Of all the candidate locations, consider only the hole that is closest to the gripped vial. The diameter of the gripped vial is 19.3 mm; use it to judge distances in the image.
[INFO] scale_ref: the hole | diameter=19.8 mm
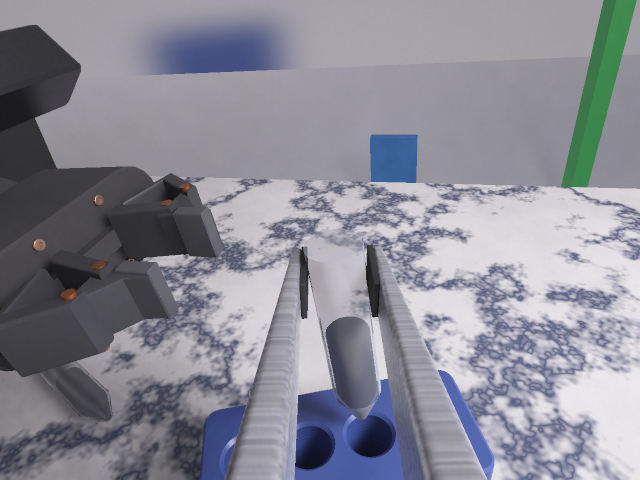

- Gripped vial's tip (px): (361, 415)
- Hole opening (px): (369, 432)
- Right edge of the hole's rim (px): (392, 432)
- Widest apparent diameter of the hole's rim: 46 px
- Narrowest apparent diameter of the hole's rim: 42 px
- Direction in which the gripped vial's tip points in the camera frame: [0.15, 0.84, 0.52]
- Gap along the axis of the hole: 9.1 mm
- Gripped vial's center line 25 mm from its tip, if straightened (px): (359, 374)
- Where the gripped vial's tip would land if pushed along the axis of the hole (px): (362, 428)
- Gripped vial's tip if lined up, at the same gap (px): (368, 419)
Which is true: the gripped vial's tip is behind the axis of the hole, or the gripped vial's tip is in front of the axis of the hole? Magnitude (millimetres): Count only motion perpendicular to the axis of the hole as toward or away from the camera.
2.2 mm behind
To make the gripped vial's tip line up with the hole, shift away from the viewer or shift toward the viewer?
Toward
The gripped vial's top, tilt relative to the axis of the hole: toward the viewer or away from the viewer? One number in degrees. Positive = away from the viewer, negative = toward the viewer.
0
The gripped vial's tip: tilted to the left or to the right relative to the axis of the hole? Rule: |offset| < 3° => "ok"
Right
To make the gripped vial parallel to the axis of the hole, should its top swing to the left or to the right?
Right
